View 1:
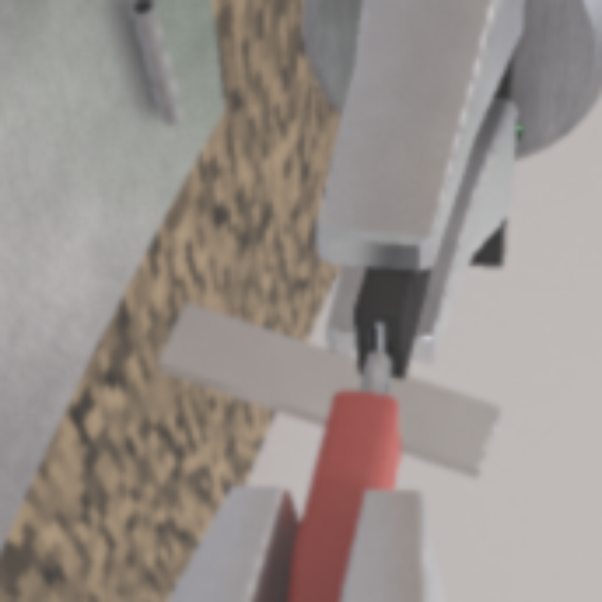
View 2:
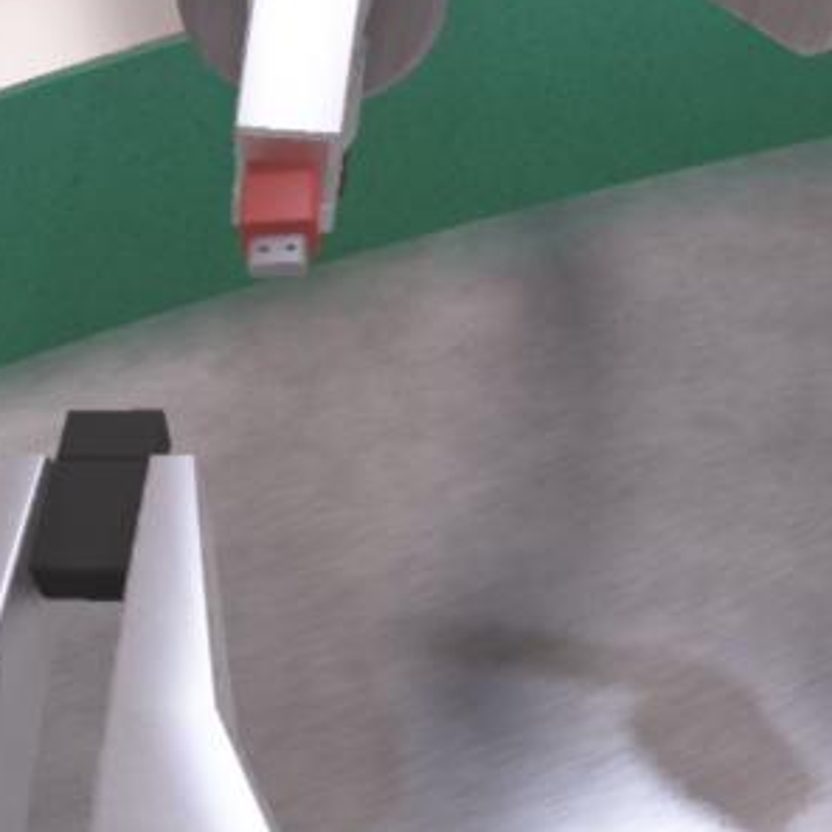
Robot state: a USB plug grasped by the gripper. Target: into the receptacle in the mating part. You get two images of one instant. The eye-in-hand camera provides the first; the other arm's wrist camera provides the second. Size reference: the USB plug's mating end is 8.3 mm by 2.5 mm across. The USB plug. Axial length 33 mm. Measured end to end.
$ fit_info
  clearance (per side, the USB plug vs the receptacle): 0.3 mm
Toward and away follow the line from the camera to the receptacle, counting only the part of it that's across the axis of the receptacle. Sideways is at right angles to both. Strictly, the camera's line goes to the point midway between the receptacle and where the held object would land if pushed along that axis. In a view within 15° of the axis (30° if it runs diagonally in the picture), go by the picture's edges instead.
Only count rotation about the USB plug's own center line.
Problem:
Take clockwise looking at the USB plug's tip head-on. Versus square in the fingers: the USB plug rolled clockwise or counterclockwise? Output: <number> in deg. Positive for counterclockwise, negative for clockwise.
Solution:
8
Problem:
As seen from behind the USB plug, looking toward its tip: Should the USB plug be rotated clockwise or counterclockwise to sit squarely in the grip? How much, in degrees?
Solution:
Counterclockwise, 8°
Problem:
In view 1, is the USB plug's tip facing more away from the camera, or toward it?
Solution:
Away
